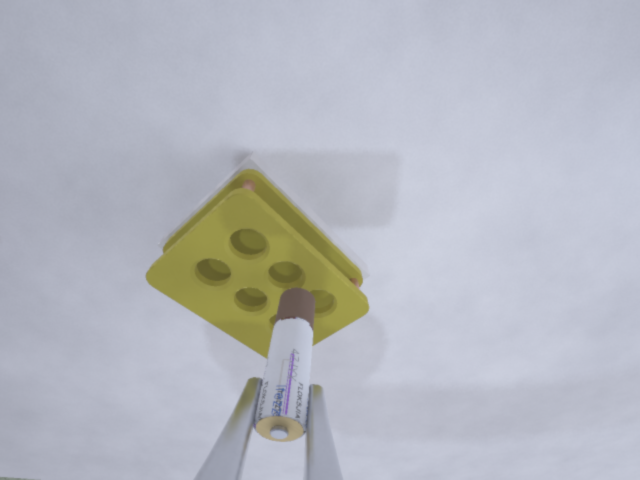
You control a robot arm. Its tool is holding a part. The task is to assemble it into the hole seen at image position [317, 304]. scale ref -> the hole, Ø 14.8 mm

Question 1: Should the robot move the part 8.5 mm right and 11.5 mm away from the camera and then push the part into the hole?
Not yet. Swing the part's tail end 4° right, pivoting on its tip. Then make that move, and slide it straight in.

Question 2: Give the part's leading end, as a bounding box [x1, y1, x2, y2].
[280, 287, 315, 313]

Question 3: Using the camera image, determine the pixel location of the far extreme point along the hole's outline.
[317, 315]

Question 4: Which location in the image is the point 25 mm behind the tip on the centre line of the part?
[290, 352]

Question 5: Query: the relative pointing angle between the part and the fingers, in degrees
15

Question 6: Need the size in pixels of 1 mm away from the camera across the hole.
1.6

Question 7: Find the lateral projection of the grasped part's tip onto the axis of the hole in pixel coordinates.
[318, 320]
